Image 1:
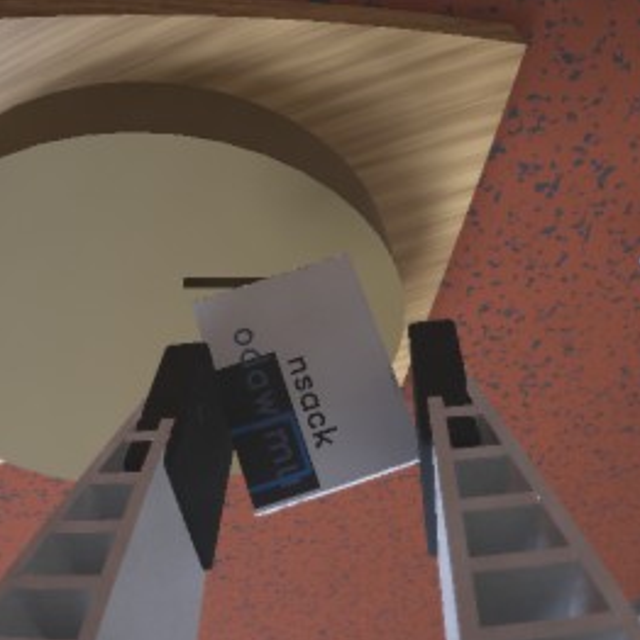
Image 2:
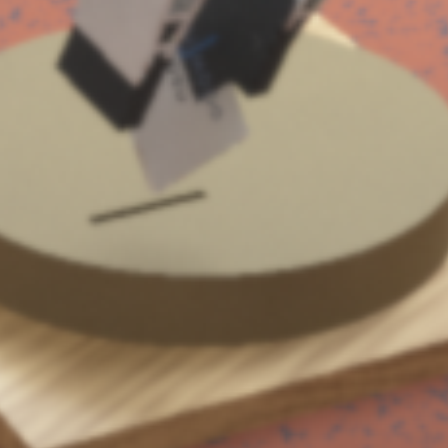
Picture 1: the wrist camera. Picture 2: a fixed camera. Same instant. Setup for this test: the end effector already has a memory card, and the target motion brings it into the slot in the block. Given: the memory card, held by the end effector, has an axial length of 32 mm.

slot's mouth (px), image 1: (251, 282)
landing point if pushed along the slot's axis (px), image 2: (198, 253)
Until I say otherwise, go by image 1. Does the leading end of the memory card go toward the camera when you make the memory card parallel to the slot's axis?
no
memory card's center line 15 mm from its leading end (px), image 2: (175, 91)
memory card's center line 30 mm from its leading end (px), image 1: (337, 473)
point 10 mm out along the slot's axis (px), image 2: (149, 160)
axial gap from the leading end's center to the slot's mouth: 19 mm
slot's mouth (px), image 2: (148, 206)
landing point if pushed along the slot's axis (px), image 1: (259, 198)
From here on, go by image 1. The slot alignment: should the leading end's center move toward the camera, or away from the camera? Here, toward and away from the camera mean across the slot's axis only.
away
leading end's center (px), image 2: (201, 164)
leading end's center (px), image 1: (270, 279)
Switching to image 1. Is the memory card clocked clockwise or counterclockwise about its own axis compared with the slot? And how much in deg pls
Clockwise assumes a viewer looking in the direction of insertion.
counterclockwise, 15 degrees
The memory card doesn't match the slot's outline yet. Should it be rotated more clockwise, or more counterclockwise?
It should be rotated more clockwise.
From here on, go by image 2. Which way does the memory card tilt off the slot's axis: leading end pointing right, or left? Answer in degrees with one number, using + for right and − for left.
20
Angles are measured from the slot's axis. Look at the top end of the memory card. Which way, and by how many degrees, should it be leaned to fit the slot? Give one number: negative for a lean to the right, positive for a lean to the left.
-20°
